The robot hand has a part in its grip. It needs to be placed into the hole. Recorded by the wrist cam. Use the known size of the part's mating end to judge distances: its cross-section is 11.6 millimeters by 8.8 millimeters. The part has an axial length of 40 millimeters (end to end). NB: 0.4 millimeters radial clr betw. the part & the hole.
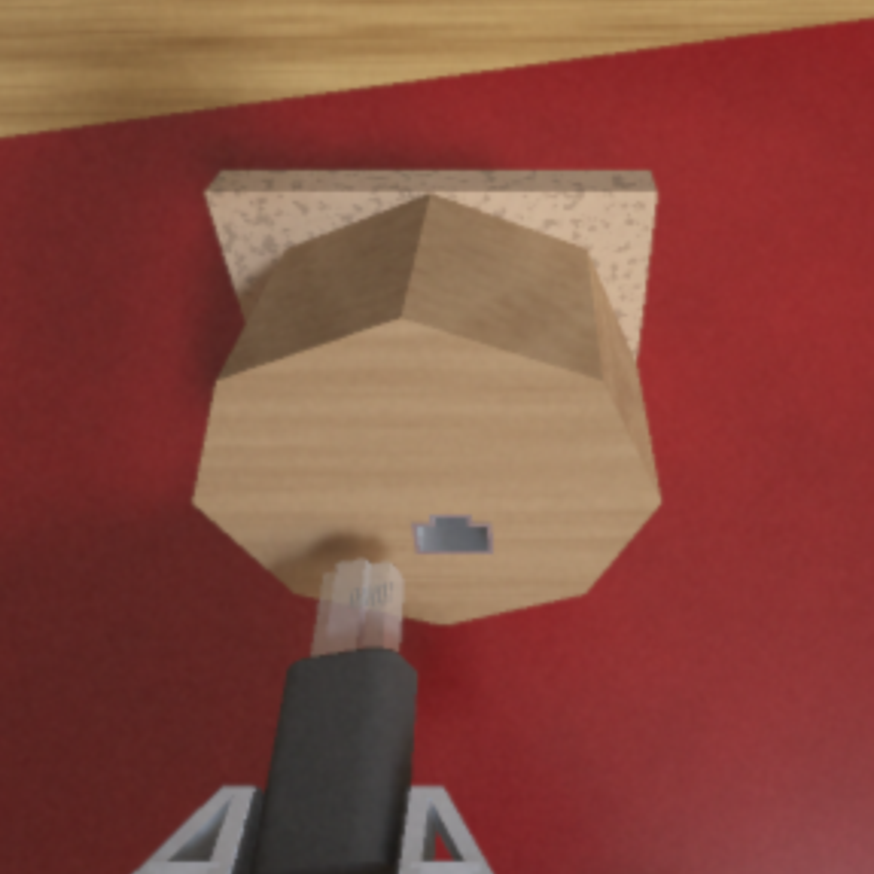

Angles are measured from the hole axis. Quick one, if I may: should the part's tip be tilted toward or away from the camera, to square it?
Away

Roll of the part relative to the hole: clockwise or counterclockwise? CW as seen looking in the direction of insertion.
counterclockwise

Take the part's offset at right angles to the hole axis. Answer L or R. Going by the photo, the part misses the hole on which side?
L

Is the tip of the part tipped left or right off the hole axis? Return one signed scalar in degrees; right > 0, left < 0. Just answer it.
-5
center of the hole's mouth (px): [453, 538]
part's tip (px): [364, 574]
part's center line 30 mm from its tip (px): [340, 783]
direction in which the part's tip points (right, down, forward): [-0.06, -0.68, 0.73]
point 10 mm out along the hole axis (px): [447, 590]
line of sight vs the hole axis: 56°
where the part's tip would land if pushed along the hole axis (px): [372, 537]
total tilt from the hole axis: 7°
